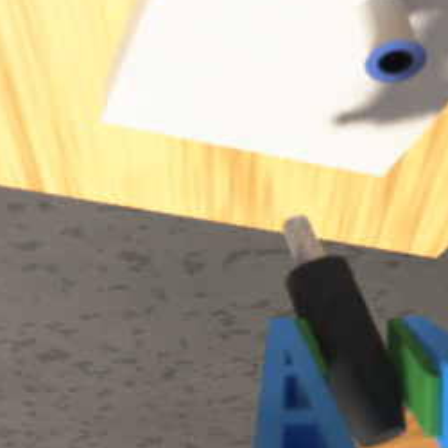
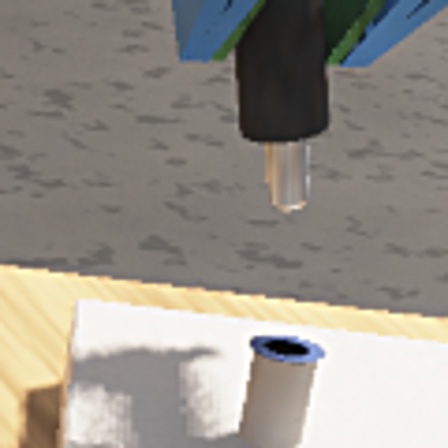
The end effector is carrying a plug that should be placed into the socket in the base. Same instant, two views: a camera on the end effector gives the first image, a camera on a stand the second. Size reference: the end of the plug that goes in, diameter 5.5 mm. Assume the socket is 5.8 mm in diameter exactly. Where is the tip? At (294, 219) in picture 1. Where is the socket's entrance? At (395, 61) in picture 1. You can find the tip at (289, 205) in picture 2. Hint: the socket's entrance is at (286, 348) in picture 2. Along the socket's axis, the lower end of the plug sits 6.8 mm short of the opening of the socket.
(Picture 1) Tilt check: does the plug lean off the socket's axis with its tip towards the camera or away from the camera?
towards
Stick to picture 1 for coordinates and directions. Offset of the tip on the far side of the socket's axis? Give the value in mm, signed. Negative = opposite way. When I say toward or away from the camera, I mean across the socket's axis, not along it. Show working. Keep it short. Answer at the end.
Picture 1: tip at (294, 219), socket at (395, 61)
Picture 2: tip at (289, 205), socket at (286, 348)
Let g be the gap along the axis, d the offset away from picture 1's camera, and s the offset to the right in picture 1
s ≈ -22.1 mm
In picture 1 it looks 24.0 mm out along the axis: 0.76 g + 0.65 d + 0.08 s = 24.0
In picture 2 it looks -3.3 mm across the axis (right is positive): -0.64 d - 0.77 s = -3.3
Solving: g = 6.8 mm, d = 31.7 mm
So: 31.7
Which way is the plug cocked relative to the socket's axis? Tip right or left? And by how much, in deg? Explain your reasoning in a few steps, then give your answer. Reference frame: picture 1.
Tip at (294, 219)
30 mm back along its center line: (359, 379)
If it were straight, that would be at (315, 384)
The difference has a component of 43.9 px right
At about 6.24 px/mm, that's 43.9 / 6.24 = 7.0 mm
Its tail end leans asin(7.0 / 30) = 13° that way, so its tip points left
So: left, 13 deg
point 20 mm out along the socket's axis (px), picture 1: (424, 165)
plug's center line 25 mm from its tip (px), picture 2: (278, 25)
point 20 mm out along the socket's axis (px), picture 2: (316, 194)
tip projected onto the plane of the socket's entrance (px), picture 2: (280, 253)
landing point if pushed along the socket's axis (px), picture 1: (290, 188)
